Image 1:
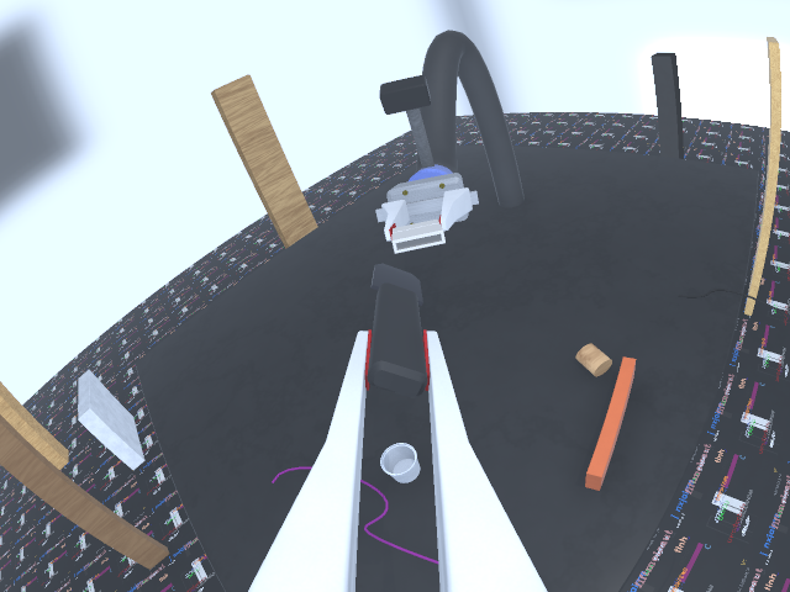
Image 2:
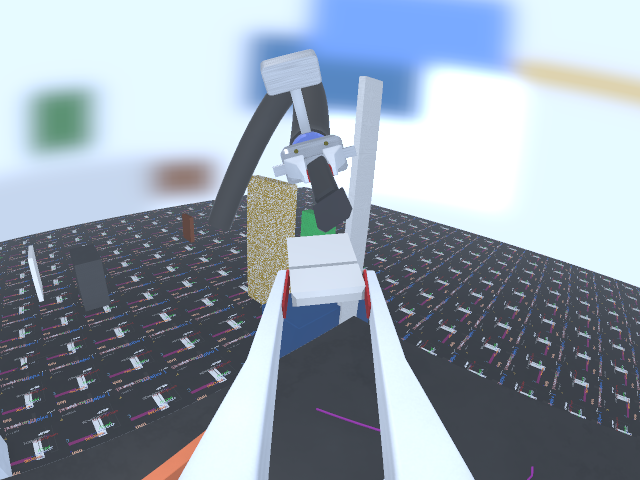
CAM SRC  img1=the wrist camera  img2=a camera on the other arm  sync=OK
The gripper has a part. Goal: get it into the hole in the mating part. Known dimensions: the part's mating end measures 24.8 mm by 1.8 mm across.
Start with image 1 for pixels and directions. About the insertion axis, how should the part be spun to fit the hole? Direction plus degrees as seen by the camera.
CCW 33°
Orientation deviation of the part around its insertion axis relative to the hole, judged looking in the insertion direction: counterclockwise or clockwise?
clockwise
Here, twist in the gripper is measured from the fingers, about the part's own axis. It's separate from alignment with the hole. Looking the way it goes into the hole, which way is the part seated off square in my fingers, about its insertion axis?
Clockwise
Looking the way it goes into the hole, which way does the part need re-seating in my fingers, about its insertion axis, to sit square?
Counterclockwise
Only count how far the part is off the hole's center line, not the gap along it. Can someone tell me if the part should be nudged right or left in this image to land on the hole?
It should be nudged right.
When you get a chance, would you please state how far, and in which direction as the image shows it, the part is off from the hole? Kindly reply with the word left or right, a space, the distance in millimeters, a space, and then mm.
left 12.9 mm
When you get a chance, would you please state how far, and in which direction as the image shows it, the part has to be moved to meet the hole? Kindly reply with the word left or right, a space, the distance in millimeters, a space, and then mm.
right 12.9 mm
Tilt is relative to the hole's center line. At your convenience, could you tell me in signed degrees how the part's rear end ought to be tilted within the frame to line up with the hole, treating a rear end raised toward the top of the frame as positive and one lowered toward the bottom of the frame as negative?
+2°
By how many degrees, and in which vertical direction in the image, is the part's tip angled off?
2° up
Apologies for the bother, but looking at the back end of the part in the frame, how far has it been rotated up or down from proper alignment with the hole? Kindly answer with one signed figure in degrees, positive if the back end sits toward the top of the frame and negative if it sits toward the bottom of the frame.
-2°
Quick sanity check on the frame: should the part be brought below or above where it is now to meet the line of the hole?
Above
